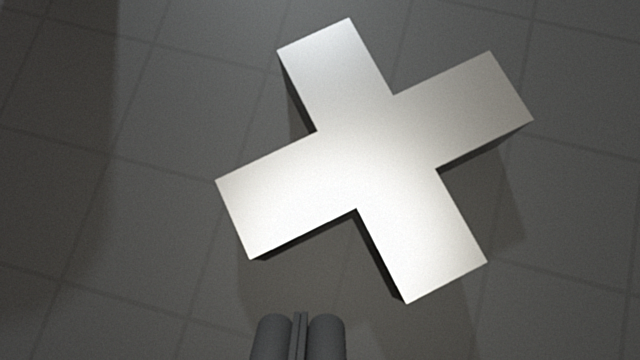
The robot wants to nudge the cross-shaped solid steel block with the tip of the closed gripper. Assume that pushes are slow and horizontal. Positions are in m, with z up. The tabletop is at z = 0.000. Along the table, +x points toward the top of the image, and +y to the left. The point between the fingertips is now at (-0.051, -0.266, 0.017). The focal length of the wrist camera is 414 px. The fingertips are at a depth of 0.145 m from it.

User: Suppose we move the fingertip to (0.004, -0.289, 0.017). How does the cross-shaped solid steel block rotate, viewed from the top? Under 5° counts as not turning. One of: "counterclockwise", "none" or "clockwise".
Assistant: none
